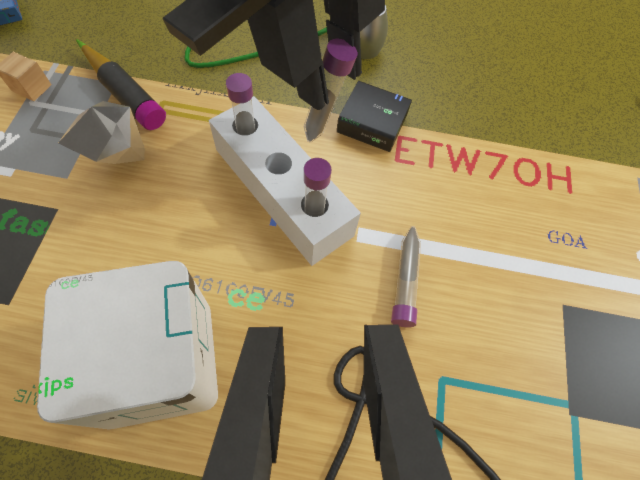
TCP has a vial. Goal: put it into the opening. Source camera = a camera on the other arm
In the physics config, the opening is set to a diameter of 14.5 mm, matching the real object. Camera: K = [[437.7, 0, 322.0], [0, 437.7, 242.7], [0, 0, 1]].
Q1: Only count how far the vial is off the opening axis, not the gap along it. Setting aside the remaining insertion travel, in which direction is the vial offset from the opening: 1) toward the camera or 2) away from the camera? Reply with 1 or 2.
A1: 2
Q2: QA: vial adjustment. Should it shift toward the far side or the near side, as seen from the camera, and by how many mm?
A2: Near side, 3.5 mm
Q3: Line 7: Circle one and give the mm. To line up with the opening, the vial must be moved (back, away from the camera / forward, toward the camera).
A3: Forward, toward the camera, 3.5 mm
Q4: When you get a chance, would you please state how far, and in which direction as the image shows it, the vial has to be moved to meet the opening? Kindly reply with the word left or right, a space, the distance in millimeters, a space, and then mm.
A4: left 16.3 mm
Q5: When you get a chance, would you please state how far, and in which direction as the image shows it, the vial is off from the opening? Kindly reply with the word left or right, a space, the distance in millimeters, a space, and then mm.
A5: right 16.3 mm
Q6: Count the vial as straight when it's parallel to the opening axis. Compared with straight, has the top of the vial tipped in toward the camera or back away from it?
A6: It has tipped 2 degrees back away from the camera.
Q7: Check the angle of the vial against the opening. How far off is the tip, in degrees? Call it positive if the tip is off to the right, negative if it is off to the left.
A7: -12°
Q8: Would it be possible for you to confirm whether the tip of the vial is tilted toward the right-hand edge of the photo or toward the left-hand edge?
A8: It is tilted toward the left-hand edge.
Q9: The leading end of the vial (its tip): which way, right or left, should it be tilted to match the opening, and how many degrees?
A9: Right, 12°
